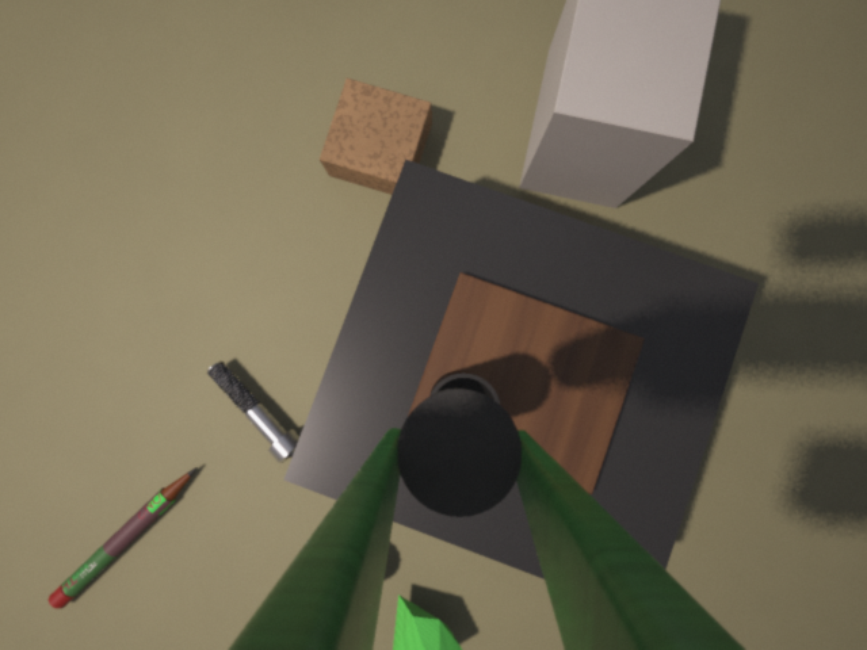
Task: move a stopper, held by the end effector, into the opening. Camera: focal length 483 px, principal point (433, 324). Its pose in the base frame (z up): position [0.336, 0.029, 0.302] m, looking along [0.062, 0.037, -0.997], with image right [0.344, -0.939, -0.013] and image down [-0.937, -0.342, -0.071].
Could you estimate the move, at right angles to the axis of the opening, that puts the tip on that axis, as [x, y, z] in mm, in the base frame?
[1.8, -4.6, 0.0]
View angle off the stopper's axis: 7°

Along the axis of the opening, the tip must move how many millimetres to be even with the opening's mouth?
Hard to tell when looking along the axis: probably 29 to 48 mm. A side view would settle it.
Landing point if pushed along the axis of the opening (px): (450, 410)
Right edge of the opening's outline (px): (496, 410)
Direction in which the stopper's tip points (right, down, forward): [0.01, 0.09, 1.00]
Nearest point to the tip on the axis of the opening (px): (471, 426)
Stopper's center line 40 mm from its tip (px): (459, 451)
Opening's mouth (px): (463, 410)
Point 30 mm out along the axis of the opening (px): (468, 420)

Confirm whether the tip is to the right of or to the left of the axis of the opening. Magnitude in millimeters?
Left, 5 mm

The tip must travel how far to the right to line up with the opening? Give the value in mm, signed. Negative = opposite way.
+5
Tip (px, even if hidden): (453, 426)
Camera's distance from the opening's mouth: 17.7 cm

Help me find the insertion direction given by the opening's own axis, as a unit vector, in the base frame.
[0.00, 0.00, -1.00]
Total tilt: 1°
